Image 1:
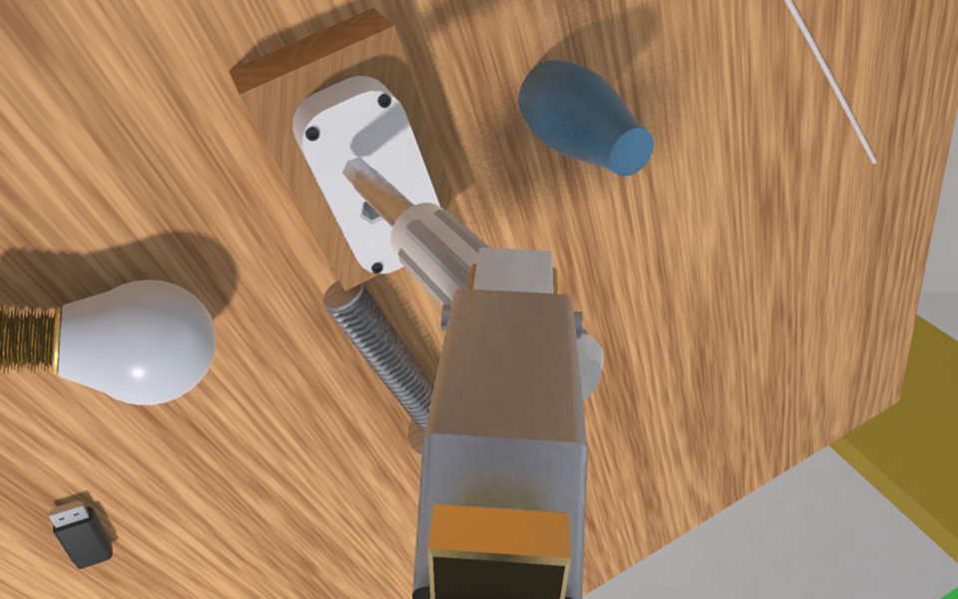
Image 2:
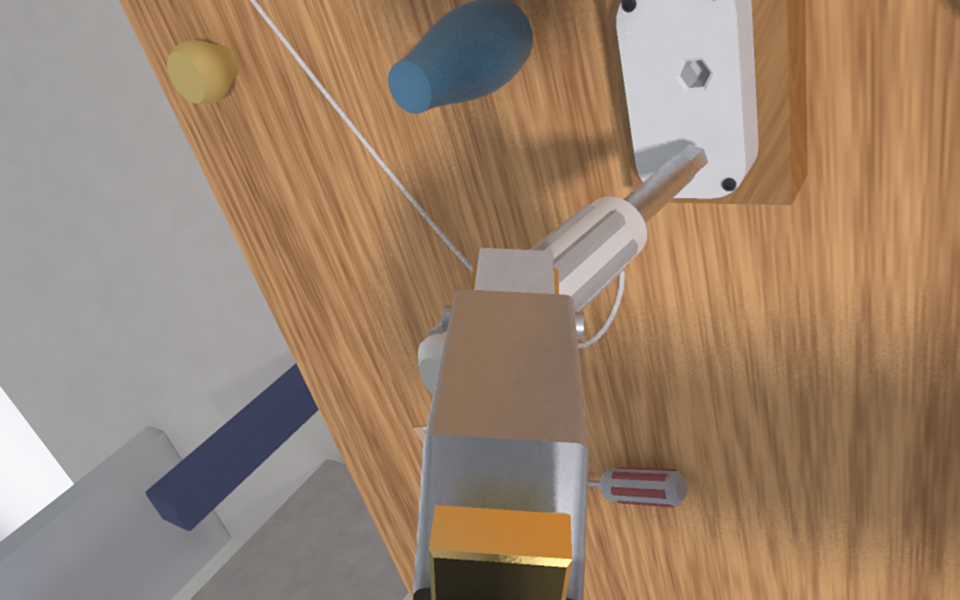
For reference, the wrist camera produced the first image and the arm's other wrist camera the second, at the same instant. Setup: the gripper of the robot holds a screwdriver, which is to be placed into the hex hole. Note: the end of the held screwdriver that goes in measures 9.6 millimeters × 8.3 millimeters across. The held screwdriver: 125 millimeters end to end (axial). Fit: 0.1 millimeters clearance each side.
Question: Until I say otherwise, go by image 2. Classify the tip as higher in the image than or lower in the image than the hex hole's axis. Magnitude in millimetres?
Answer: lower, 22 mm
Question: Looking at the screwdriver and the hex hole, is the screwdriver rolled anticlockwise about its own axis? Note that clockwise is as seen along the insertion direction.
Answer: no
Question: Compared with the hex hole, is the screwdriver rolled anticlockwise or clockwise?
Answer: clockwise
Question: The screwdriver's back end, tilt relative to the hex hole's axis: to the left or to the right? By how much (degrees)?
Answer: left, 7°
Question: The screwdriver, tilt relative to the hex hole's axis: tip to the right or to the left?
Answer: right
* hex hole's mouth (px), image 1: (374, 209)
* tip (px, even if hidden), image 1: (354, 169)
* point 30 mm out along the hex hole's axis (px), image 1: (400, 249)
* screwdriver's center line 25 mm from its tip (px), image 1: (385, 198)
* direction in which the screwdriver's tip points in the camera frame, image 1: [-0.51, -0.50, 0.71]
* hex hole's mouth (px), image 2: (693, 75)
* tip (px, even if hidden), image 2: (695, 157)
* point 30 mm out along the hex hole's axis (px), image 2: (660, 109)
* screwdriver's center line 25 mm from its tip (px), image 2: (658, 189)
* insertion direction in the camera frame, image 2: [0.53, -0.54, 0.66]
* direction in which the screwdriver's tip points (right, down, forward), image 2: [0.62, -0.51, 0.59]
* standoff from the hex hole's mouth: 9 mm
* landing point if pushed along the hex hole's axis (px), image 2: (704, 145)
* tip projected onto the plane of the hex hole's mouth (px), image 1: (347, 158)
